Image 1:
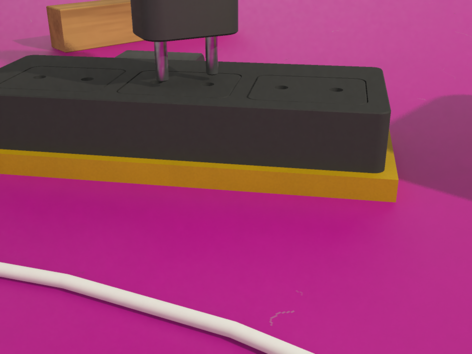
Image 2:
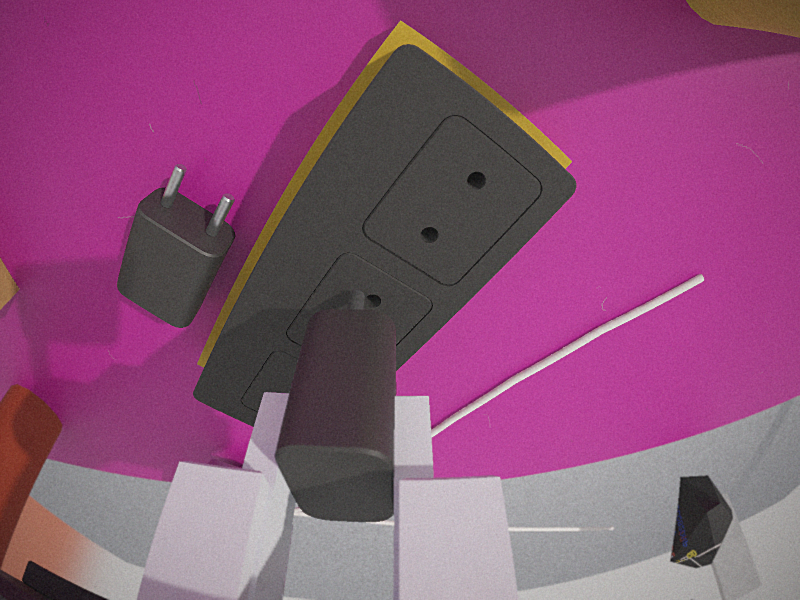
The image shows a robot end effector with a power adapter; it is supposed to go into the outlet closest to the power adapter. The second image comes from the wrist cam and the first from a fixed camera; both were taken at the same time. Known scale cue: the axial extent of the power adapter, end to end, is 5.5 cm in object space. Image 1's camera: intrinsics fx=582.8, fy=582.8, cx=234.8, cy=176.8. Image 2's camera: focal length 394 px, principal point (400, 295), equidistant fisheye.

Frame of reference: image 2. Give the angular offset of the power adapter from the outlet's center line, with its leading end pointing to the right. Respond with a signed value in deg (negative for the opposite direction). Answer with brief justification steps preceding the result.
Leading end at (359, 321)
50 mm back along its center line: (342, 473)
If it were straight, that would be at (342, 473)
The difference has a component of 0.0 px to the right
At about 4.81 px/mm, that's 0.0 / 4.81 = 0.0 mm
Its tail end leans asin(0.0 / 50) = 0° that way
=> 0

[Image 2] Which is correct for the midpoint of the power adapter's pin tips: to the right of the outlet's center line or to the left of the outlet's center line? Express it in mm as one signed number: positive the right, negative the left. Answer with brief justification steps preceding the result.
Leading end at (359, 321), outlet at (355, 321)
Gap along the axis ≈ 2.2 mm
Pushed straight in, it lands at (359, 316)
Its miss has a component of 3.5 px to the right
Scale that way ≈ 3.31 px/mm
Offset = 3.5 / 3.31 = 1.1 mm
=> 1.1

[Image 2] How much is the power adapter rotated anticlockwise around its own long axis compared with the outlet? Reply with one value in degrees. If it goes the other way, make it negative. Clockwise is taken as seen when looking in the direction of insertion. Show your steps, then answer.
Across its leading end, its midline runs from (352, 321) to (366, 321)
Matched to the outlet, that would run from (353, 318) to (365, 324)
So it's rolled about 36° anticlockwise
=> 36

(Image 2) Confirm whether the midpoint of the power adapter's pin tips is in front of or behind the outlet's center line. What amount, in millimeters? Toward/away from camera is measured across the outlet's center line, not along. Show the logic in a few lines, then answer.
Image 2: leading end at (359, 321), outlet at (355, 321)
Image 1: leading end at (187, 77), outlet at (181, 83)
Let g be the gap along the axis, d the offset away from image 2's camera, and s the offset to the right in image 2
s ≈ 1.1 mm
In image 2 it looks -0.2 mm out along the axis: 0.65 g + 0.76 d - 0.01 s = -0.2
In image 1 it looks 2.0 mm out along the axis: 0.96 g - 0.05 d - 0.26 s = 2.0
Solving: g = 2.3 mm, d = -2.2 mm
=> in front, 2.2 mm

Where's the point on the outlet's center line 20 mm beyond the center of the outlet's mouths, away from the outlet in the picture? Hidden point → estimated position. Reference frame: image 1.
(179, 26)

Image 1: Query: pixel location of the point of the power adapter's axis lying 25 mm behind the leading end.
(184, 5)

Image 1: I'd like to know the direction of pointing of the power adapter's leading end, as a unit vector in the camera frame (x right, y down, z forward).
[0.01, 0.91, 0.42]

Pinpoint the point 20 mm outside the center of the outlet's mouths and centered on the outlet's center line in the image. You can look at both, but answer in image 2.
(349, 369)

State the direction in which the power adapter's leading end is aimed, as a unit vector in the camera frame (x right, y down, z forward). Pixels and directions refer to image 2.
[0.00, -0.59, 0.81]

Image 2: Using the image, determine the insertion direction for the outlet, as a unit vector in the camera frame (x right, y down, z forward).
[0.00, -0.59, 0.81]

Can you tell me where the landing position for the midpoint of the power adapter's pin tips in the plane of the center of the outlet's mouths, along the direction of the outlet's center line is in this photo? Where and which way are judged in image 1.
(188, 83)

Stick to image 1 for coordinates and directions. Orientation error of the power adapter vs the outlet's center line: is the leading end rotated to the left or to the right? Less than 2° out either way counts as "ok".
ok
